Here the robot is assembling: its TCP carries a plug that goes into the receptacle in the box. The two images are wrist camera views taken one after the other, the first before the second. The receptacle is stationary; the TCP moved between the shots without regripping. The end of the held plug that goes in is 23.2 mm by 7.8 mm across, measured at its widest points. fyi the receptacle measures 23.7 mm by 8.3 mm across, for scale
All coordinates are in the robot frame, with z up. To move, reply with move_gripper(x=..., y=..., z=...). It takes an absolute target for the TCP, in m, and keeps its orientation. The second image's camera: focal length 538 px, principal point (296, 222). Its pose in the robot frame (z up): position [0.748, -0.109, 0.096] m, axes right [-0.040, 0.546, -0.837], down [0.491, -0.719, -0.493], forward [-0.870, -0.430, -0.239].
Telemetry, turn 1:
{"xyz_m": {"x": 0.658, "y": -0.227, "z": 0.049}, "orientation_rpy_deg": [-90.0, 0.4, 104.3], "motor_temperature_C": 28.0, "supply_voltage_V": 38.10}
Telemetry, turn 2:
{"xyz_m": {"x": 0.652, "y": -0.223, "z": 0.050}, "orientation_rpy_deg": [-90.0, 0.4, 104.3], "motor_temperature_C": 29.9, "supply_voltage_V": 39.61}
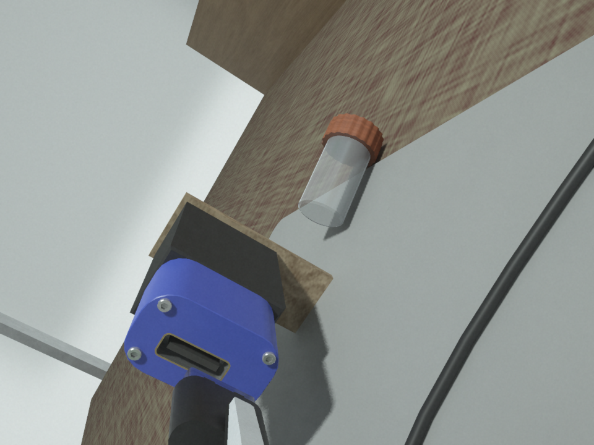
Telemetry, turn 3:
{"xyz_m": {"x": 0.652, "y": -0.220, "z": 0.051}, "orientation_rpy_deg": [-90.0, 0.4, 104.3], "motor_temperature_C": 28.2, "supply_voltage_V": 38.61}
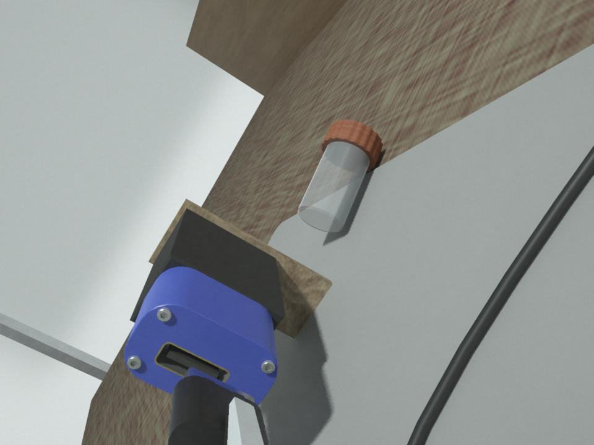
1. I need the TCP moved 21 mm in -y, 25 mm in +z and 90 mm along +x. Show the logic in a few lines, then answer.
Now at {"x": 0.652, "y": -0.220, "z": 0.051}
Move by {"x": 0.090, "y": -0.021, "z": 0.025}
x: 0.652 + 0.090 = 0.742
y: -0.220 - 0.021 = -0.241
z: 0.051 + 0.025 = 0.076
Answer: move_gripper(x=0.742, y=-0.241, z=0.076)

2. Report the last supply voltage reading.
38.61 V

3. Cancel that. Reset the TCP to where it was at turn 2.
move_gripper(x=0.652, y=-0.223, z=0.050)
